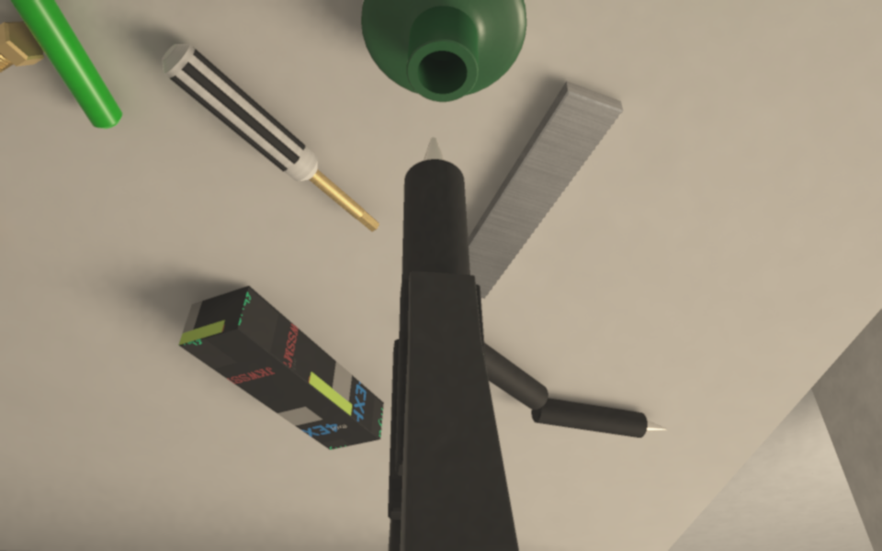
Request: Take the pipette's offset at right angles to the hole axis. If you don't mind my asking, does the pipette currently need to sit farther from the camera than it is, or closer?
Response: closer

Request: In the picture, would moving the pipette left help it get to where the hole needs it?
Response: No

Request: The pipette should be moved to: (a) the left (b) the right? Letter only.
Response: b

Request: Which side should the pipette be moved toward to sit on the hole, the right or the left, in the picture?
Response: right

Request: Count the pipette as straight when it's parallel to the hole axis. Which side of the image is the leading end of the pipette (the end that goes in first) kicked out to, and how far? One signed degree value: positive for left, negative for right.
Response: 2°

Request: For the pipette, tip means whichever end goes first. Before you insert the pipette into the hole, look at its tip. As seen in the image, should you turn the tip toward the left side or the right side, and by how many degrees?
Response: The right side, 2 degrees
